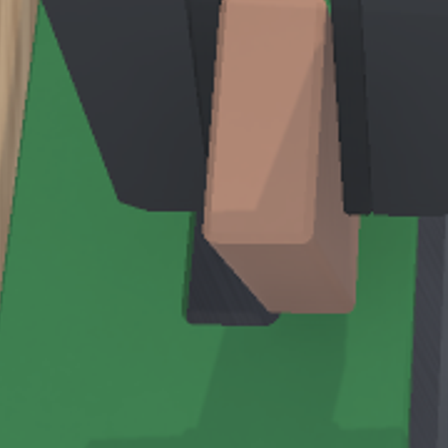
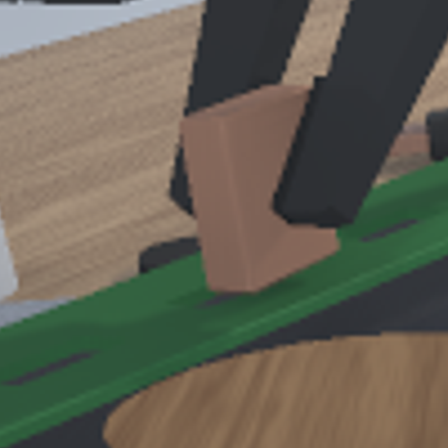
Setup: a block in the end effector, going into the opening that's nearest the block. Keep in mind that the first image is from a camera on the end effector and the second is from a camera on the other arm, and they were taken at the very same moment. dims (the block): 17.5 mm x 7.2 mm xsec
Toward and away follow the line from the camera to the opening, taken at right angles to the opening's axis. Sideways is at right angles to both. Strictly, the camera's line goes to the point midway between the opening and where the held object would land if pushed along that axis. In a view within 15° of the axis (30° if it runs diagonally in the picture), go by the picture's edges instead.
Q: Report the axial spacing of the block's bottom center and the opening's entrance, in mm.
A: 1.9
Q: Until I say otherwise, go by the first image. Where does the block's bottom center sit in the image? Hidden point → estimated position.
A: (316, 208)
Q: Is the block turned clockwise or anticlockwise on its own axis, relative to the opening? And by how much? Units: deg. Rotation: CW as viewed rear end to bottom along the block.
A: 0.0°
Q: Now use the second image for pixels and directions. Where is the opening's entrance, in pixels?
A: (234, 285)
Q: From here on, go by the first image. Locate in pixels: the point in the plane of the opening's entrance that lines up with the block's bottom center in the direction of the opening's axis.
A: (320, 216)
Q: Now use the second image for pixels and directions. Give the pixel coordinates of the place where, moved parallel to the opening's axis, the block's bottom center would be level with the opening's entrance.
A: (277, 287)
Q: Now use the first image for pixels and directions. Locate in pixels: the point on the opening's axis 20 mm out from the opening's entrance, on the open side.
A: (175, 119)
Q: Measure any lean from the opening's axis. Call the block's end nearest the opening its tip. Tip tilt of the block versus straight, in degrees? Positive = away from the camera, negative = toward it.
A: +2.3°
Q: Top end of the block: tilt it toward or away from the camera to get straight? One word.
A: away
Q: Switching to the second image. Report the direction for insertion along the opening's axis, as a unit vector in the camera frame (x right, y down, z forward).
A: [0.16, 0.98, 0.11]
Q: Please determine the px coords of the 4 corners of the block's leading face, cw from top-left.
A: (212, 292), (296, 252), (335, 253), (251, 294)
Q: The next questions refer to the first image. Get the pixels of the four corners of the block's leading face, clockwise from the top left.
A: (284, 112), (358, 112), (348, 308), (272, 307)
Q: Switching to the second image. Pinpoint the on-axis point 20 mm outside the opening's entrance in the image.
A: (210, 126)
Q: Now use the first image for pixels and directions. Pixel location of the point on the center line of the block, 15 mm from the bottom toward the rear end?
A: (281, 145)
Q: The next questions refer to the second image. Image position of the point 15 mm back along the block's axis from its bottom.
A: (253, 152)
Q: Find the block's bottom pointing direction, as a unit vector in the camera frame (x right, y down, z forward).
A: [0.19, 0.97, 0.15]
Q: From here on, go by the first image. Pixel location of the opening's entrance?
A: (238, 216)
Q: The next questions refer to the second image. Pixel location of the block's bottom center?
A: (275, 272)
